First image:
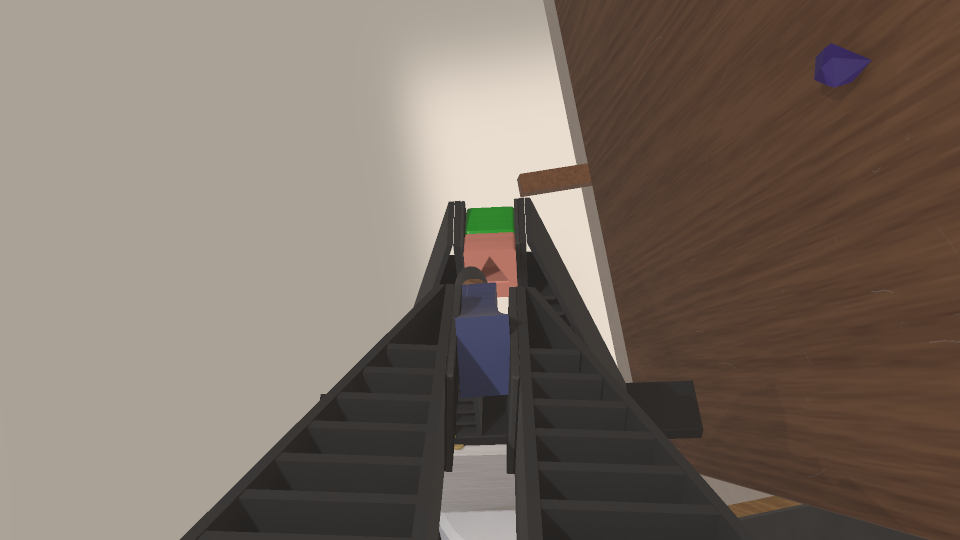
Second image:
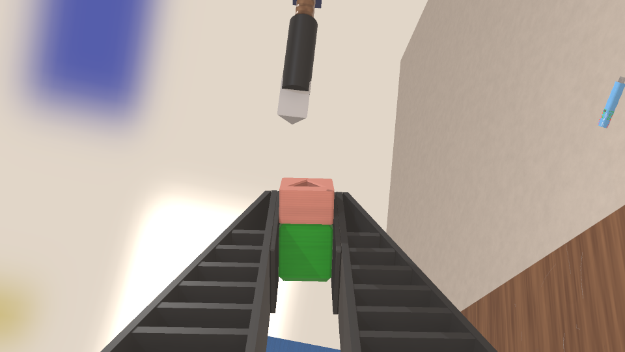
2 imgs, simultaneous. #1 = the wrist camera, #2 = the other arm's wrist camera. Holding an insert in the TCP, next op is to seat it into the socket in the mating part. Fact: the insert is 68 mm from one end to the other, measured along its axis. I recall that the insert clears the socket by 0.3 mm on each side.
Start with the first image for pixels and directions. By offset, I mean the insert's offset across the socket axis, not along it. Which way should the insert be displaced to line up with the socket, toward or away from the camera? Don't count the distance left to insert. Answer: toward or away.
away
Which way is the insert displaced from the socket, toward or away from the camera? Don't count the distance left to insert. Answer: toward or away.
toward
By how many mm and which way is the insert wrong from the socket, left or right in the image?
5.0 mm left
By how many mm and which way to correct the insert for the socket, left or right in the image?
5.0 mm right
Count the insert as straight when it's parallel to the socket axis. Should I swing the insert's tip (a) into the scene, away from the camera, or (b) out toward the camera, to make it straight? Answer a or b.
b
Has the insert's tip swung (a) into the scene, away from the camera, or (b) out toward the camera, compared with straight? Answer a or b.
a
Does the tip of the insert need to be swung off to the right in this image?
Yes.
